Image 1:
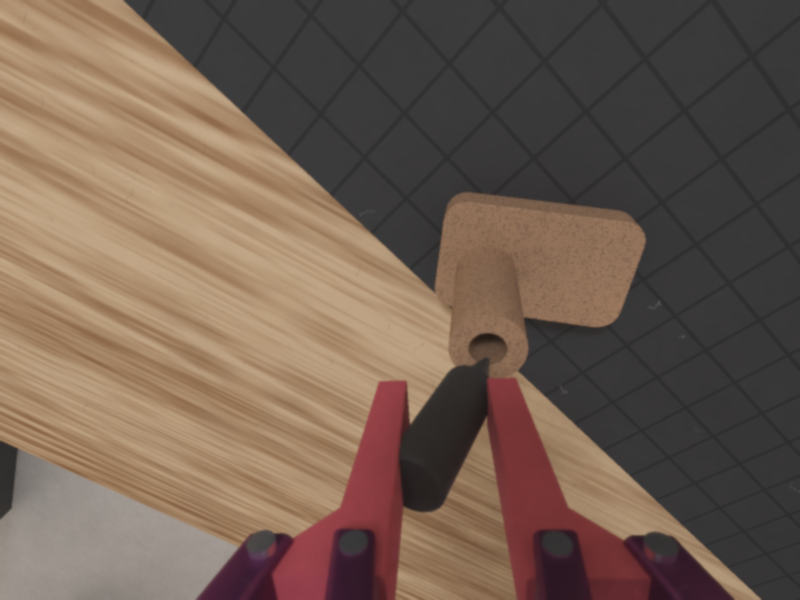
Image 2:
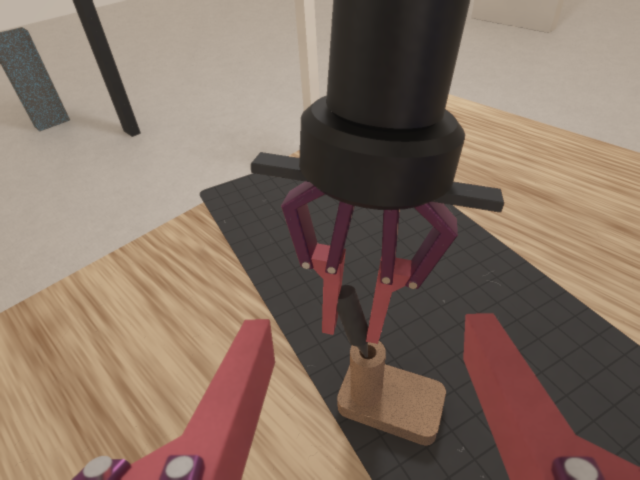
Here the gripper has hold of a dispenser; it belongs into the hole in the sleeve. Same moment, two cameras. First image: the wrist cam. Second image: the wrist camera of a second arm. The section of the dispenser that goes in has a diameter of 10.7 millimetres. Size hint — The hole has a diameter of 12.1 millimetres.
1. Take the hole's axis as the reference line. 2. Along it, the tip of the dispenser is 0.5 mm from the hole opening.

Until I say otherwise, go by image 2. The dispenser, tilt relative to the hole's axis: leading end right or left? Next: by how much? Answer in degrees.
16° right
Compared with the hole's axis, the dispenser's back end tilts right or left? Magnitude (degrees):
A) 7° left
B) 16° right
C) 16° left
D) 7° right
C
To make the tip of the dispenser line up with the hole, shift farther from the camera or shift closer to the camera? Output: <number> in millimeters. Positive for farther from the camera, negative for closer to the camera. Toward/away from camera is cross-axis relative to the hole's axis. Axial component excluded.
4
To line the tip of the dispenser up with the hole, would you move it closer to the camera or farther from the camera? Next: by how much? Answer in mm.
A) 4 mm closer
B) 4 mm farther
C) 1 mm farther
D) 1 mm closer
B
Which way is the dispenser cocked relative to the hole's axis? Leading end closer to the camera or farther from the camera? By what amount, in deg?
9° closer
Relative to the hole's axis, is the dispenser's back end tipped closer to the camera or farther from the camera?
Farther
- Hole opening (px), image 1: [487, 349]
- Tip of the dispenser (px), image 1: [486, 360]
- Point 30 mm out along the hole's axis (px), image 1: [489, 414]
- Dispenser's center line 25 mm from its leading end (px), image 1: [461, 402]
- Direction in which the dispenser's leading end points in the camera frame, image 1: [0.43, -0.35, 0.83]
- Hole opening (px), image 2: [367, 351]
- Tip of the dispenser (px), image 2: [366, 356]
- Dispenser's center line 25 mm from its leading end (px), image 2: [357, 330]
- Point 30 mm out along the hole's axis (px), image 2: [368, 325]
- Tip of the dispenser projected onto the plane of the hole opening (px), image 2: [366, 356]
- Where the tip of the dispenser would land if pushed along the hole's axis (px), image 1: [486, 359]
